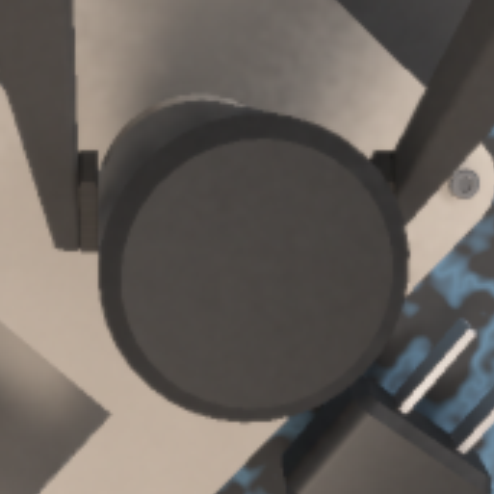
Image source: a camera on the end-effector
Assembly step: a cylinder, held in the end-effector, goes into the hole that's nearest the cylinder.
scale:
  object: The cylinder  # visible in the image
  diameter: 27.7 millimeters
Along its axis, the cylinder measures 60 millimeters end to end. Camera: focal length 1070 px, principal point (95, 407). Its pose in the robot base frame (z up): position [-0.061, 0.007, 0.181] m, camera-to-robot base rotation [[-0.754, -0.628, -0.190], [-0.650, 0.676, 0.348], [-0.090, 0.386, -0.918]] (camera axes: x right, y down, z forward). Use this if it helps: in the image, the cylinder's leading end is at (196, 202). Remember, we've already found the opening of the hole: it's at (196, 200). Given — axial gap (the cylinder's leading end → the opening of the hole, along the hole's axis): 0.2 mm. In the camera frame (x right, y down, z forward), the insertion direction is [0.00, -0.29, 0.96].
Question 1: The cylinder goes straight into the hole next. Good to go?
Yes. It's lined up and straight, so slide it straight in.
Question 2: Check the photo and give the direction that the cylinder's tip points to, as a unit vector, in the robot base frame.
[0.00, 0.13, -0.99]
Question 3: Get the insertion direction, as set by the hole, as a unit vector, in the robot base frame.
[0.00, 0.14, -0.99]
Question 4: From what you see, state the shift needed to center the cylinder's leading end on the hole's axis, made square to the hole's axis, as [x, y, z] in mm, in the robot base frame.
[0.1, -0.1, 0.0]
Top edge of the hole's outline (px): (199, 94)
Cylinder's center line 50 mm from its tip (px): (242, 260)
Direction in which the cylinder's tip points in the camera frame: [0.00, -0.29, 0.96]
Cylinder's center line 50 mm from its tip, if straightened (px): (244, 257)
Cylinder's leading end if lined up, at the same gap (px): (197, 200)
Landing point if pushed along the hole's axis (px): (196, 201)
